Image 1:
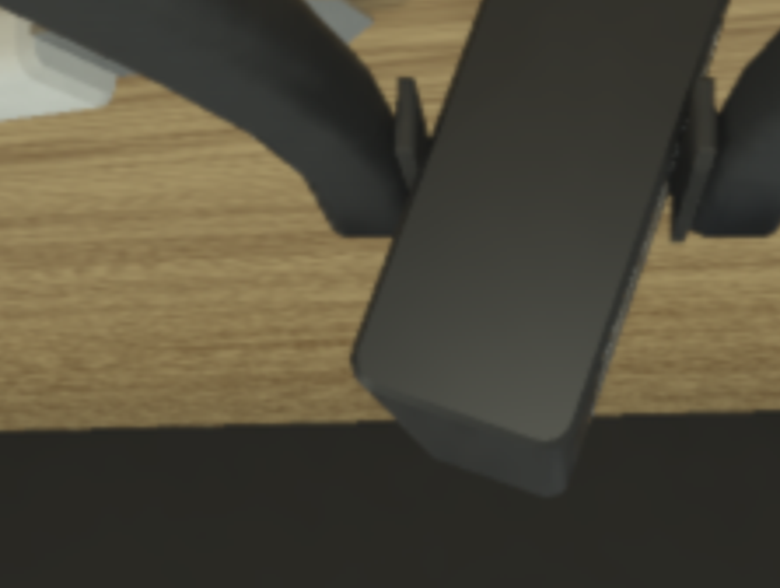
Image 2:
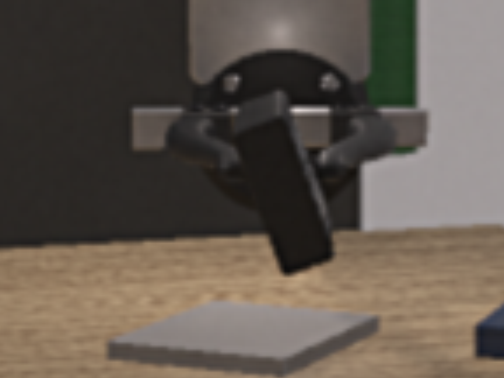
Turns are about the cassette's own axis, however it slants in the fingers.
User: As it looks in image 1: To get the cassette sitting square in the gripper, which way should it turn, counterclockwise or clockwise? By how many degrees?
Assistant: counterclockwise, 19°
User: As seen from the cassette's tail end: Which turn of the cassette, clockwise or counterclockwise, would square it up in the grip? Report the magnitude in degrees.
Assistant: counterclockwise, 19°
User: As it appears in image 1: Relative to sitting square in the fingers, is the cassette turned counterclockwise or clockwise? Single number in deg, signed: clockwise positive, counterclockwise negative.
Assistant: 19
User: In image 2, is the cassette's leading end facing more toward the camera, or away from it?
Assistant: toward
